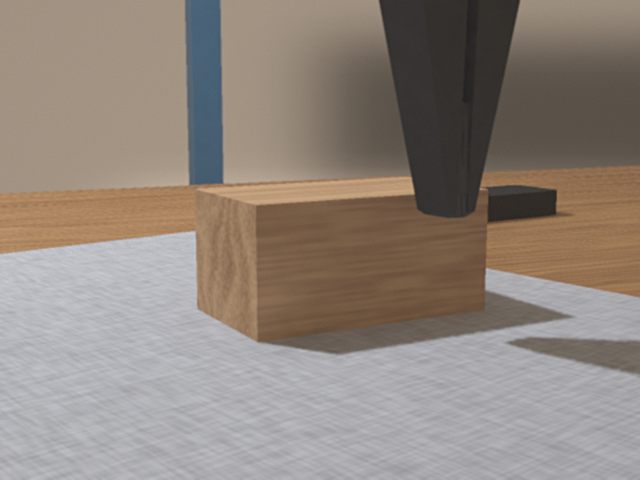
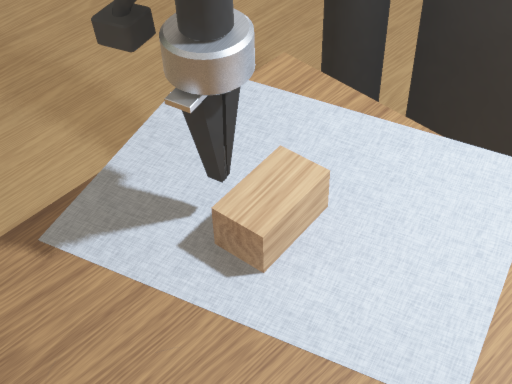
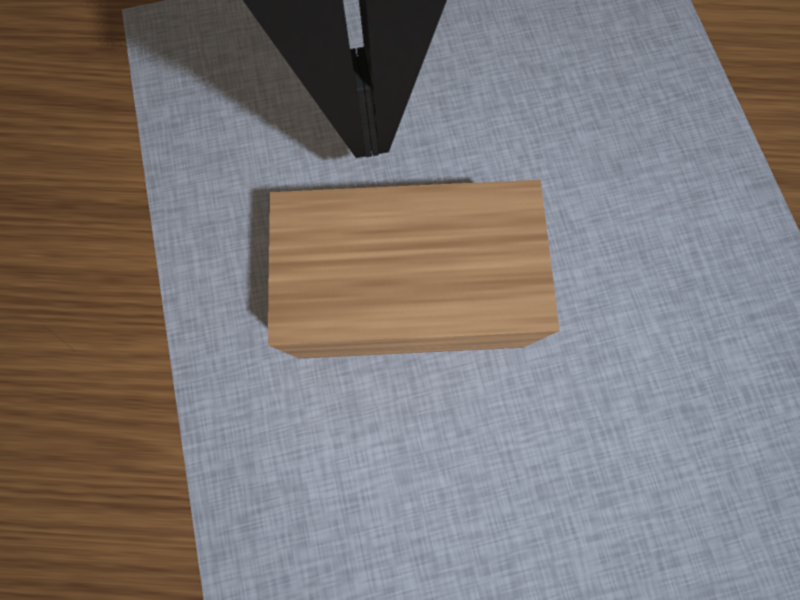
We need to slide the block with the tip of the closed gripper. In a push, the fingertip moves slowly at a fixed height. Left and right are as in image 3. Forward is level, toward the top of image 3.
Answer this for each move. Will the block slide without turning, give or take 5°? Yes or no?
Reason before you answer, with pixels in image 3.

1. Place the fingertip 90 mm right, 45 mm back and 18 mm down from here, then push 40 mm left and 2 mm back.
Center of mass: (408, 277)
Path: (599, 267) to (497, 272)
The line of the push goes through the center of mass.
That leaves almost no lever to turn it.
Answer: Yes
